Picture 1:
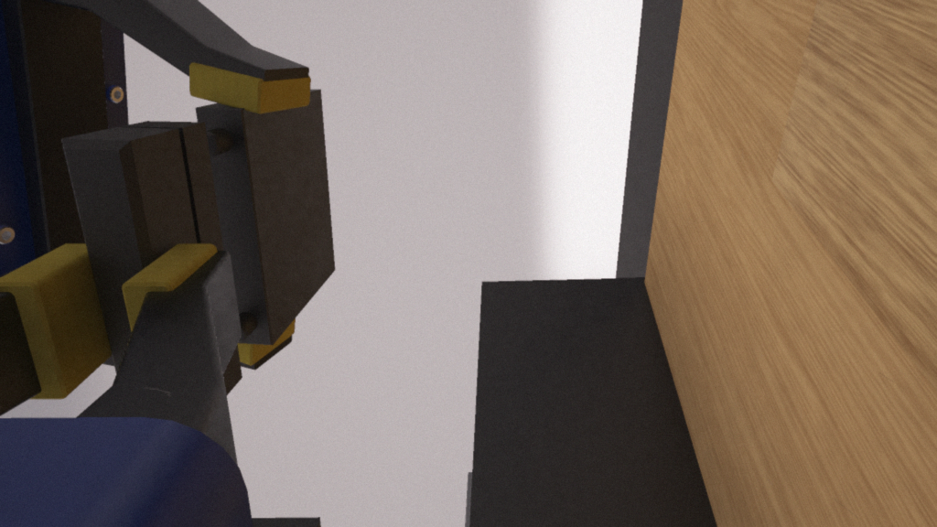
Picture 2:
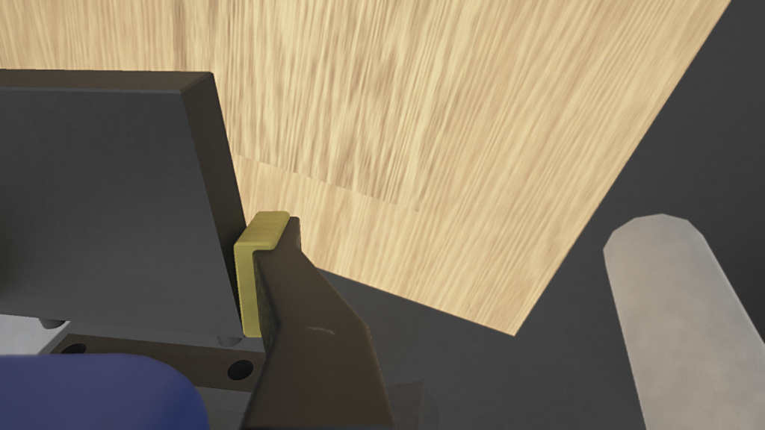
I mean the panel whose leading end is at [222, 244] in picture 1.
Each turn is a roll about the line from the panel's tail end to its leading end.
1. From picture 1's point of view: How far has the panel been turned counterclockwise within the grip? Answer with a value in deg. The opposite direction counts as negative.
10

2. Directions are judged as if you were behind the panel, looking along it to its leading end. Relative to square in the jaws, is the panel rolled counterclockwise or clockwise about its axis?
clockwise

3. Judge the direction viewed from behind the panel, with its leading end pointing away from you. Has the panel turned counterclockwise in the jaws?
no
